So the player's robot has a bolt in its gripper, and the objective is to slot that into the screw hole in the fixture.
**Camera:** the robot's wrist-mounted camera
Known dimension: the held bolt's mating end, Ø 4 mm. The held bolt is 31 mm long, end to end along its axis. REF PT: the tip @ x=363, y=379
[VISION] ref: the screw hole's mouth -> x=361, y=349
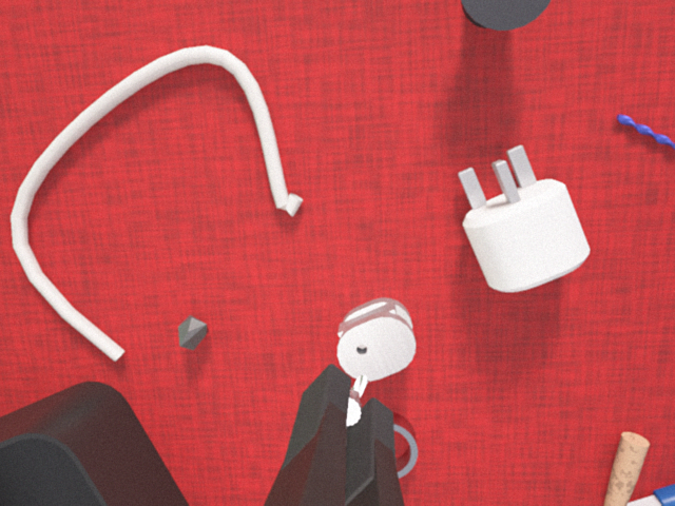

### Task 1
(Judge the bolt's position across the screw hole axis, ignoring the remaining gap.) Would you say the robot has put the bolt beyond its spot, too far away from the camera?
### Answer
Yes

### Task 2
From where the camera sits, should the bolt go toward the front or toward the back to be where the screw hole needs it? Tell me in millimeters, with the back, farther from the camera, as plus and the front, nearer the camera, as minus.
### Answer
-1.1 mm

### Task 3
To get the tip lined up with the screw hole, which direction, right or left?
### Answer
Left

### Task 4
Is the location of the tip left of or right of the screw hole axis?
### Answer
Right

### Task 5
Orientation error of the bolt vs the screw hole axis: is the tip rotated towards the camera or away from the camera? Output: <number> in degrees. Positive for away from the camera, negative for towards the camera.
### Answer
+7

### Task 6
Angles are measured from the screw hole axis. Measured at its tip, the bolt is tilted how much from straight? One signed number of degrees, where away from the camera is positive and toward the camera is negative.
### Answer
+7°

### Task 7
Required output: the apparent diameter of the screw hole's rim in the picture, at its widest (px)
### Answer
12 px

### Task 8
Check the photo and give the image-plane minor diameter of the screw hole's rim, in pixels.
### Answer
11 px

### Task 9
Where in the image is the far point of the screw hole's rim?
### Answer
x=361, y=354

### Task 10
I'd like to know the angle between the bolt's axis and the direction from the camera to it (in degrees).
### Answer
22°

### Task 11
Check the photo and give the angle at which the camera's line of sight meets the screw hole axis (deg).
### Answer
24°

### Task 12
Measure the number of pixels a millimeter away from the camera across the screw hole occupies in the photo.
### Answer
2.1

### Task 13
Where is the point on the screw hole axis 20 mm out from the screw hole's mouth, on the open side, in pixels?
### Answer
x=360, y=370

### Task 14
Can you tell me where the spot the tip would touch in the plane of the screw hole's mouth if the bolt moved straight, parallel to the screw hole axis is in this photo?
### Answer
x=364, y=352

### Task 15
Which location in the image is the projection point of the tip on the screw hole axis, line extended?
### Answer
x=360, y=376
